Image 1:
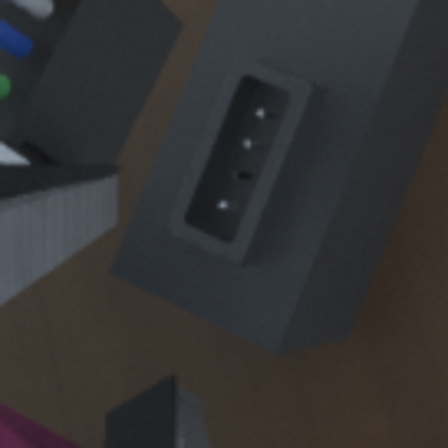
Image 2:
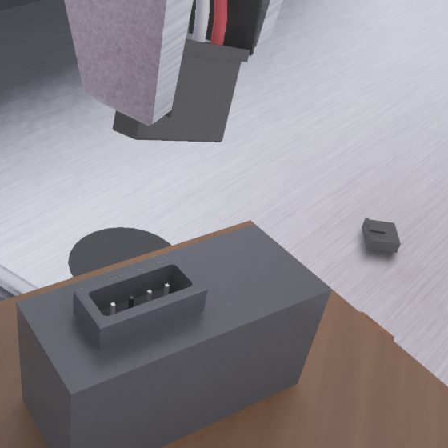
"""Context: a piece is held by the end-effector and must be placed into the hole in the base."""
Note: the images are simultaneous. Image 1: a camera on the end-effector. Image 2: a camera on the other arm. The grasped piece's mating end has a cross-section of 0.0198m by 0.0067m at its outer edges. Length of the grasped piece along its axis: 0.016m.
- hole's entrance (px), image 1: [237, 158]
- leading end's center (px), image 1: [119, 100]
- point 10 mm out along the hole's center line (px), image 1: [206, 152]
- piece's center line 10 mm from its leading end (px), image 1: [67, 56]
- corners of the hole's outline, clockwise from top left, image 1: [242, 72], [293, 93], [231, 245], [182, 222]
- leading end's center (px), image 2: [168, 136]
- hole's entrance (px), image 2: [141, 288]
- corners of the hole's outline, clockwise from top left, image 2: [86, 292], [174, 263], [194, 285], [104, 317]
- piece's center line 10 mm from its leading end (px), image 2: [181, 76]
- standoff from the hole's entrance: 33 mm
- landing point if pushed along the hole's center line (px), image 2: [151, 279]
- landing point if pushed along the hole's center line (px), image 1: [237, 129]
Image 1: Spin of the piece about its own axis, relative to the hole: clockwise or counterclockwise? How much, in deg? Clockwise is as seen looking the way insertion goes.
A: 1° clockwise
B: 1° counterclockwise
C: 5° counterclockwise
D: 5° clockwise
C
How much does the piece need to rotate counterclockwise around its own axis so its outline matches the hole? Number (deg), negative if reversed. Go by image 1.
-5
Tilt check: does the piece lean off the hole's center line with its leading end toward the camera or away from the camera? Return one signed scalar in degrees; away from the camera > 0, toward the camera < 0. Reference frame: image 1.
-10
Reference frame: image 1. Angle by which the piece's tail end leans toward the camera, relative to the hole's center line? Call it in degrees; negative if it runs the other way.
-10
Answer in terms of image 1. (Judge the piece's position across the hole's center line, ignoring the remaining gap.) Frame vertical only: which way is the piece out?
Toward the top
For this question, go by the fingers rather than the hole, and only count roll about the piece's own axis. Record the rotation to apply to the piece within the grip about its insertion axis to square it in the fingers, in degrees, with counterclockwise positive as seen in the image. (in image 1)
+14°
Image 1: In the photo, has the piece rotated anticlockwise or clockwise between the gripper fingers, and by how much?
It has rotated 14° clockwise between the fingers.
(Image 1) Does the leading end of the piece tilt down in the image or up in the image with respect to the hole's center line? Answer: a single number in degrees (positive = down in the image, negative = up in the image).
17
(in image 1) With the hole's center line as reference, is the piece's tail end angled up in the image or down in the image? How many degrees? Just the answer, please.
17° up
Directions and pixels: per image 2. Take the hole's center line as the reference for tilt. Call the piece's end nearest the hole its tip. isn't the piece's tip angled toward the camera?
yes
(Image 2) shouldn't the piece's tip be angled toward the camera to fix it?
no
